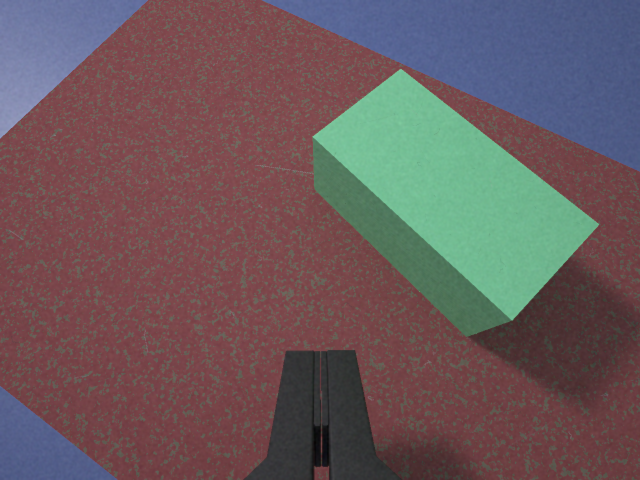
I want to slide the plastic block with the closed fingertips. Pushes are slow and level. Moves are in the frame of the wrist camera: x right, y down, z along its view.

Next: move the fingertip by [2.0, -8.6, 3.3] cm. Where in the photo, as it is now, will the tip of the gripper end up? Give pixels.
[367, 140]

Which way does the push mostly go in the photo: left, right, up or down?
up

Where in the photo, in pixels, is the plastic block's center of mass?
[433, 204]

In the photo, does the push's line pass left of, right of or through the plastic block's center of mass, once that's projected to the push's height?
Left of it

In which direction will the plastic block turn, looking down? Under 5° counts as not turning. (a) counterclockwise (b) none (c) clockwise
c

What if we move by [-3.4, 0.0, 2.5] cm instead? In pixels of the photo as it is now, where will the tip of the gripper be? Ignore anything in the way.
[236, 350]

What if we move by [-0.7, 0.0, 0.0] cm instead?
[301, 370]
